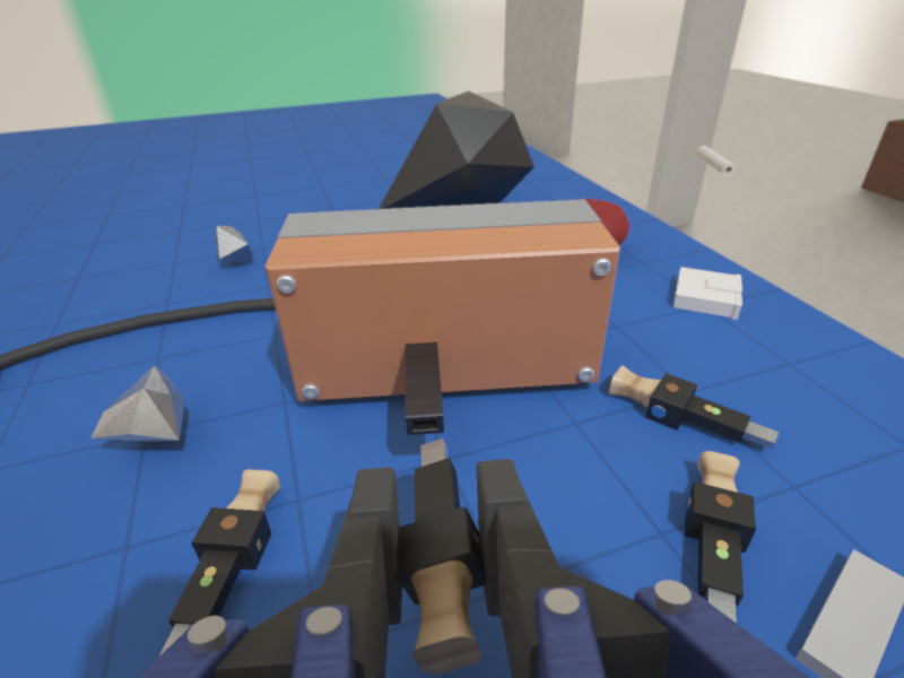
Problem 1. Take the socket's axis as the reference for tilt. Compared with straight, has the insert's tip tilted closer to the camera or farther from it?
Farther from the camera.

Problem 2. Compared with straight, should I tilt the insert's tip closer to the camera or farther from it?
Closer to the camera.

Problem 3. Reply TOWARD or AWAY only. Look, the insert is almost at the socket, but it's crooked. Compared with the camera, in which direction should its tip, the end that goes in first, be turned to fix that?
TOWARD

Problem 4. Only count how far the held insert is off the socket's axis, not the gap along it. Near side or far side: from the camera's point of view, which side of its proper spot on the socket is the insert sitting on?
Near side

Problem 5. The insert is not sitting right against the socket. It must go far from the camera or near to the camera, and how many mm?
Far from the camera, by 7.3 mm.

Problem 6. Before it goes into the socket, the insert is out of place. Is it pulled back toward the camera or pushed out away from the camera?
Pulled back

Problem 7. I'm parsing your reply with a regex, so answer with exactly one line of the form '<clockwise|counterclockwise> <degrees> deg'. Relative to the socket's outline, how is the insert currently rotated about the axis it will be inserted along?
counterclockwise 18.5 deg

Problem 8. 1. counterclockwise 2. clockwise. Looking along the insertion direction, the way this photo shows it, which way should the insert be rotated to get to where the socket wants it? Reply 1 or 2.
2

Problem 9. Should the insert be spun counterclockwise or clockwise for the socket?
Clockwise

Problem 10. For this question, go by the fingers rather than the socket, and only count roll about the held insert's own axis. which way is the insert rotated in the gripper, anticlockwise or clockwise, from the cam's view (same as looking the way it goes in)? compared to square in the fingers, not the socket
anticlockwise

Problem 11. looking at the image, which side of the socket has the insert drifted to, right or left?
right
